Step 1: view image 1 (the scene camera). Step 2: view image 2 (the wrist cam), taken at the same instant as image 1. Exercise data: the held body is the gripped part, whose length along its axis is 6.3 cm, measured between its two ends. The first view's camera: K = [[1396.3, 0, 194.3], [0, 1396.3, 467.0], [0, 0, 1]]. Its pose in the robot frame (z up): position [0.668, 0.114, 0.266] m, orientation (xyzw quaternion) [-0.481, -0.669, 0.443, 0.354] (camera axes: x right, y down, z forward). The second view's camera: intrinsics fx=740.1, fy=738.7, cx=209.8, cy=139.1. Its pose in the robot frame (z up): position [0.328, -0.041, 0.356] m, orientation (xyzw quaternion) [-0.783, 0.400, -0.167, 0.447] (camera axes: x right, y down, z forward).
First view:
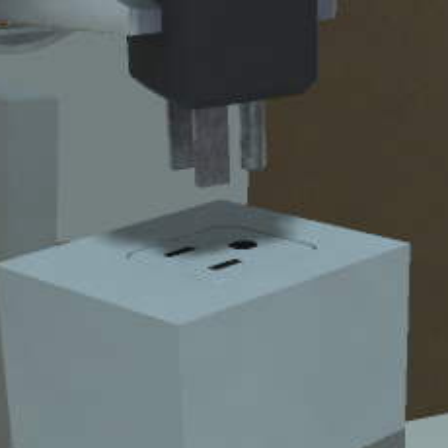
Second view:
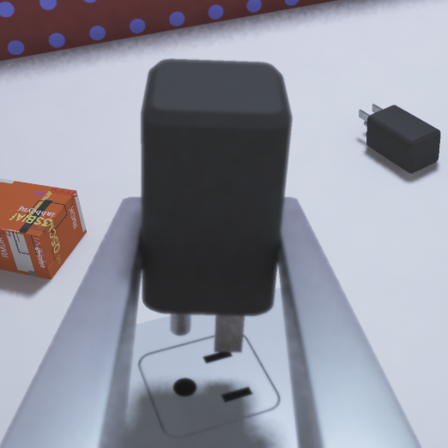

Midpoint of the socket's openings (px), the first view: (221, 251)
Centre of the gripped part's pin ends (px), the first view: (224, 172)
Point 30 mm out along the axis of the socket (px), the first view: (216, 93)
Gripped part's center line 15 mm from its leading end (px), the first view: (222, 91)
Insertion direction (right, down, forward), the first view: [0.04, 0.90, 0.43]
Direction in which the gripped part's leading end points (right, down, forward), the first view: [0.04, 0.88, 0.48]
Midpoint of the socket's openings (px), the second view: (207, 380)
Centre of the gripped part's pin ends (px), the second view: (205, 330)
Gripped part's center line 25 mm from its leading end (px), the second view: (209, 244)
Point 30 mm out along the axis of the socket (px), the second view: (209, 287)
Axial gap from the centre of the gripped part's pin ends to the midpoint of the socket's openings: 16 mm
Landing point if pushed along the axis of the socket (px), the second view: (204, 377)
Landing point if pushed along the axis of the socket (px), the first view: (227, 252)
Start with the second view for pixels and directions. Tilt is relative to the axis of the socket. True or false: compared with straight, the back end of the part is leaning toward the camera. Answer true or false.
false
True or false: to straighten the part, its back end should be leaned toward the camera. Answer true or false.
true
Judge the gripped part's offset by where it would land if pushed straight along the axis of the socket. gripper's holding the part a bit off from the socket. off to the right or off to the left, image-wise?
to the left
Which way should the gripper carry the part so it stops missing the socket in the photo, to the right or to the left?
It should carry it to the right.
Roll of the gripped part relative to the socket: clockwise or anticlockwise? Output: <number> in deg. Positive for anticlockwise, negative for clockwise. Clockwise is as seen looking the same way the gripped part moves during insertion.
-21
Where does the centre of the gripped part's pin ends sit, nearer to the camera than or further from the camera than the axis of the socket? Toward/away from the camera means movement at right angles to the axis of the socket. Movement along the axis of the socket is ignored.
Further
